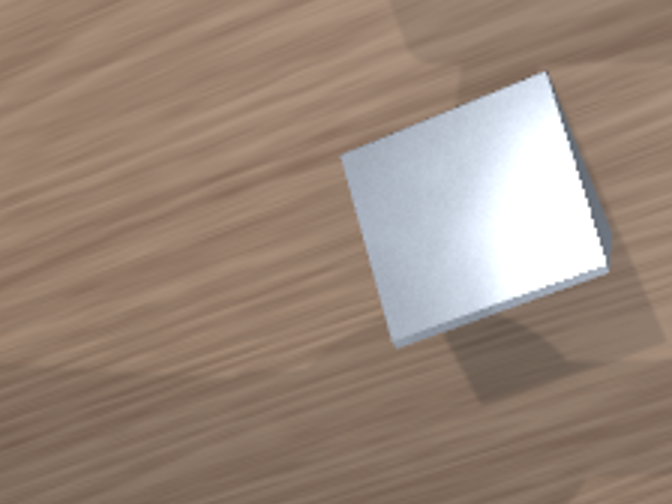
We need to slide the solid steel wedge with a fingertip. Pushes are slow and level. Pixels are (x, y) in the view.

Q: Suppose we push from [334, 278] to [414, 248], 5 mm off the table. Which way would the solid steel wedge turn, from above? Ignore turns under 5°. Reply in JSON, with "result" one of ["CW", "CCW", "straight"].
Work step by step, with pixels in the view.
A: In the view, it goes mostly right.
The center of mass is at [485, 227]. Projected to the push's height, it's at [489, 221].
The push's line passes through the center of mass.
Pushing right, through the center of mass, slides it with almost no turn.
Answer: {"result": "straight"}
